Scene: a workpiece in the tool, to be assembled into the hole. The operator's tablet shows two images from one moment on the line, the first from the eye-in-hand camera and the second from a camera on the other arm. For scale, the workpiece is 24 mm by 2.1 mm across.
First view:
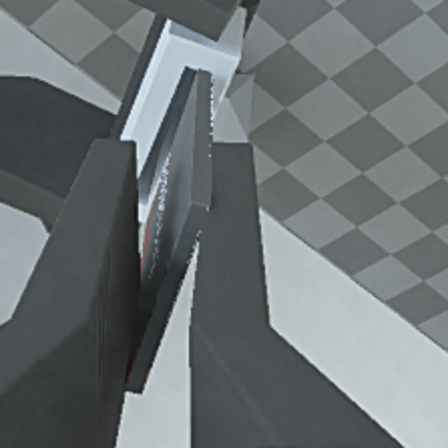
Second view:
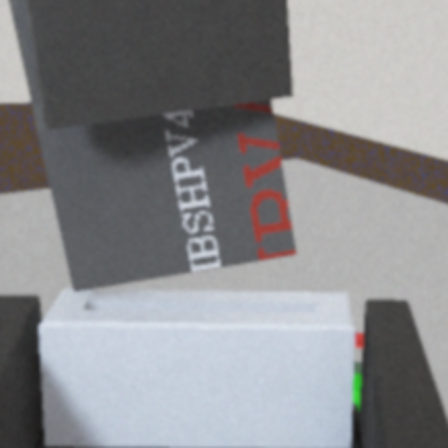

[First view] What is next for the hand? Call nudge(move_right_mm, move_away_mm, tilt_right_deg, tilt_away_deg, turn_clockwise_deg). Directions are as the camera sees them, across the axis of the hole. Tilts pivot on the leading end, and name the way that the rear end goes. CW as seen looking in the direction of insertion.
nudge(-2.1, 1.5, -3, 10, 3)
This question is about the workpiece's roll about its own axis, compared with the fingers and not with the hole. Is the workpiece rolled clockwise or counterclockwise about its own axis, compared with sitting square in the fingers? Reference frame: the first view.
clockwise
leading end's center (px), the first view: (179, 148)
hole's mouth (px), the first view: (165, 139)
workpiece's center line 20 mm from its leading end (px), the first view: (171, 234)
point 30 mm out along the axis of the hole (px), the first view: (127, 307)
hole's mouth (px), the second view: (201, 306)
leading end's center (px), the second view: (186, 271)
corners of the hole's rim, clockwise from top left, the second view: (87, 300), (317, 302), (318, 312), (82, 309)
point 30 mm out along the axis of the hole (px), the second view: (199, 20)
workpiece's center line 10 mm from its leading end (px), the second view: (168, 181)
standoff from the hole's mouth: 3.3 mm
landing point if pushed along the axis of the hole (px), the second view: (186, 299)
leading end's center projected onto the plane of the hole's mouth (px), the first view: (182, 133)
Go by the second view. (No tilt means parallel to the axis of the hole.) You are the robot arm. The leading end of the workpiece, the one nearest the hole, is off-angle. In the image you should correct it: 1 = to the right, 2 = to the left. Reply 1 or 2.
2
